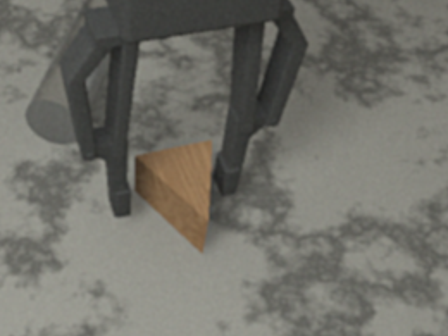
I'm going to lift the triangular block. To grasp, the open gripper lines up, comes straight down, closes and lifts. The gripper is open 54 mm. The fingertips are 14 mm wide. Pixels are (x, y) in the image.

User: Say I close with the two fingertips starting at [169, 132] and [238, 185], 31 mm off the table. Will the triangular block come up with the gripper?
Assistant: No.
